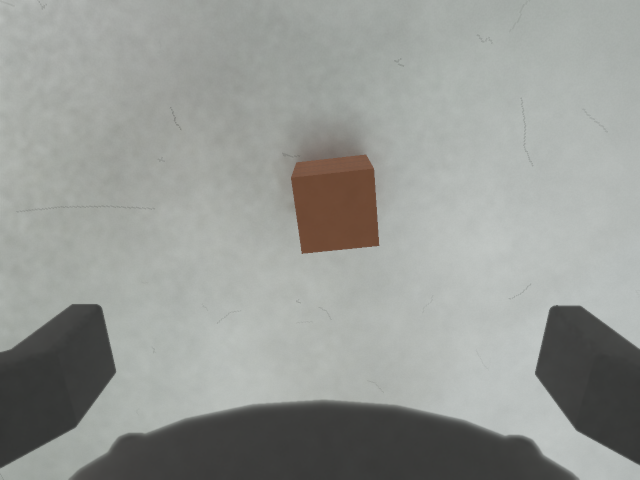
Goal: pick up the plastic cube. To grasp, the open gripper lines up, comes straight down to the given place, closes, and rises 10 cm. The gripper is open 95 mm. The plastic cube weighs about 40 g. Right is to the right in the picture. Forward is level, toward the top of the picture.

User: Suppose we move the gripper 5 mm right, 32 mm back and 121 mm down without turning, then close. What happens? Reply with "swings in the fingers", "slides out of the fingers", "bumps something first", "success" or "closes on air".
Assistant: closes on air

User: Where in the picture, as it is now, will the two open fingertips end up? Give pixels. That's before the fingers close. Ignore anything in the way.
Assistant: [242, 256] and [424, 256]

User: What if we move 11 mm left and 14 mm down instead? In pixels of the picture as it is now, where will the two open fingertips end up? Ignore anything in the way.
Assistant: [92, 308] and [470, 309]
